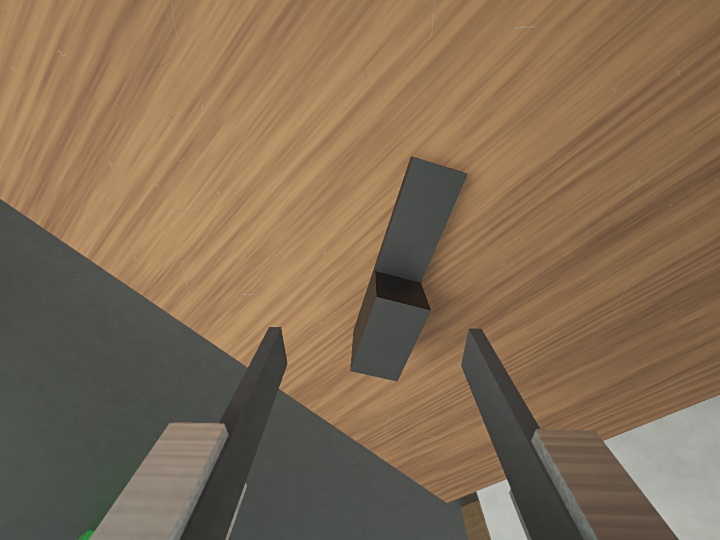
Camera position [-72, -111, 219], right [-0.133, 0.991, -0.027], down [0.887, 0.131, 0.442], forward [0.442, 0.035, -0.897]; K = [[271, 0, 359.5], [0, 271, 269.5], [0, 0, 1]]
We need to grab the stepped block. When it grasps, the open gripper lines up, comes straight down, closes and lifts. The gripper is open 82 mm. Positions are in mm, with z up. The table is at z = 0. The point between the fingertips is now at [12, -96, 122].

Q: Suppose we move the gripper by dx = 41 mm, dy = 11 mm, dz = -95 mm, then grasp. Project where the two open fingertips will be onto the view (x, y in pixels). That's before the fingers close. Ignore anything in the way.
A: [329, 306] and [426, 306]

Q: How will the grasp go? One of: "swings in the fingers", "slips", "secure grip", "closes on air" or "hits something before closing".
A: secure grip

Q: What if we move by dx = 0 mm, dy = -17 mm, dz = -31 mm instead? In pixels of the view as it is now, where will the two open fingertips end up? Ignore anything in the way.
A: [270, 302] and [416, 303]

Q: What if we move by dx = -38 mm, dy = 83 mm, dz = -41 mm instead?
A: [457, 257] and [610, 256]
